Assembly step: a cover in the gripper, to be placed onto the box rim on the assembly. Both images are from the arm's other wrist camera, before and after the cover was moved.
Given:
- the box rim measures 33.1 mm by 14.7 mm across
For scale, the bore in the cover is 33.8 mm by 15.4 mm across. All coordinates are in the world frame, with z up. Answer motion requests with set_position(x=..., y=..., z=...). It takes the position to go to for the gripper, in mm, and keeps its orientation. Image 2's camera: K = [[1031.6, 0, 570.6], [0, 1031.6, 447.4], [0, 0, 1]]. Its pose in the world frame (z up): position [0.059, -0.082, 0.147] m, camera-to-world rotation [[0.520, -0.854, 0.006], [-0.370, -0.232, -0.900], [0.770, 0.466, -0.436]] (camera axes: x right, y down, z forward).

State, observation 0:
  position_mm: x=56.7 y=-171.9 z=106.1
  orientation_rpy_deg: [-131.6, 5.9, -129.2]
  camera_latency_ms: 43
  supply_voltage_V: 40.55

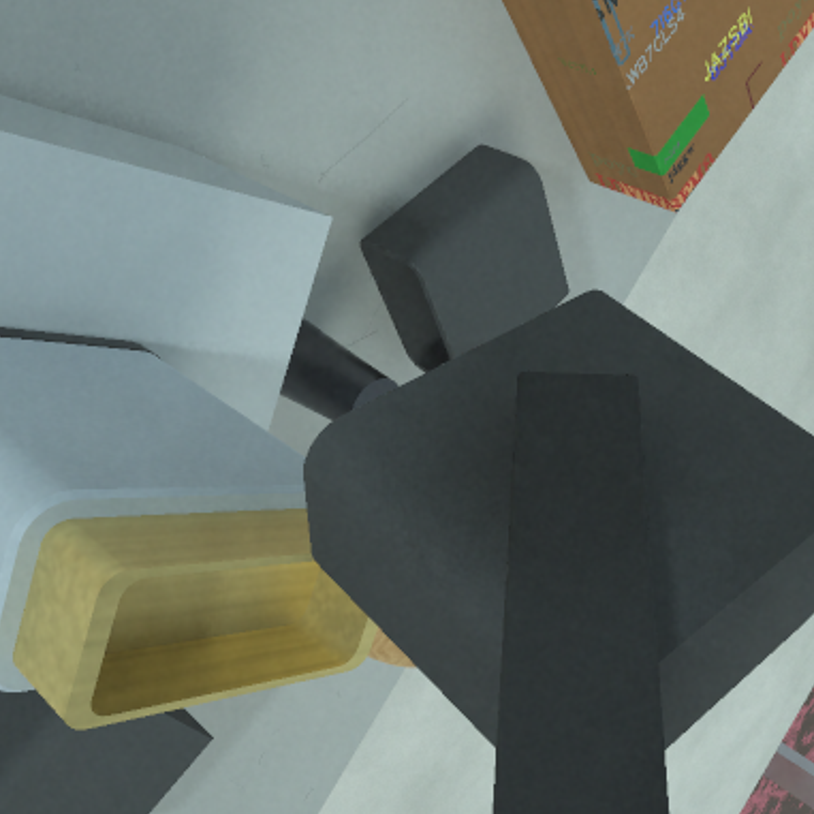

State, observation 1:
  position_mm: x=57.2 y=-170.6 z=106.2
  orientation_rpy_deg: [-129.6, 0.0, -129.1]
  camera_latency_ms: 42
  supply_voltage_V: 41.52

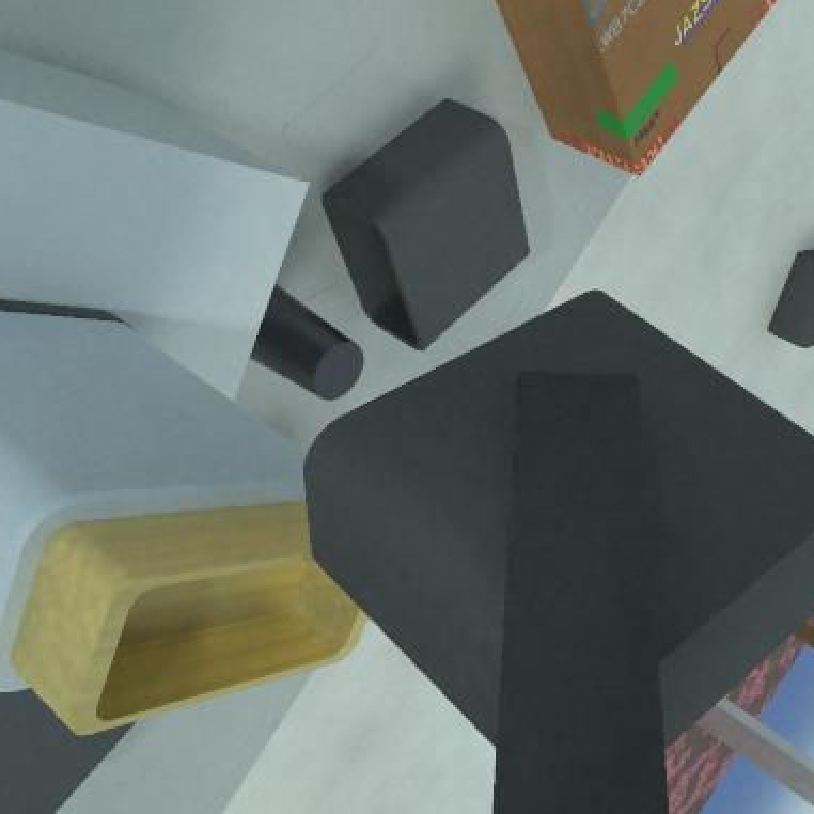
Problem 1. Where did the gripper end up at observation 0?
x=56.7 y=-171.9 z=106.1

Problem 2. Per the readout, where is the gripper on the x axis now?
57.2 mm

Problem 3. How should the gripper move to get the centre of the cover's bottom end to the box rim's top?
set_position(x=31.3, y=-161.3, z=103.8)
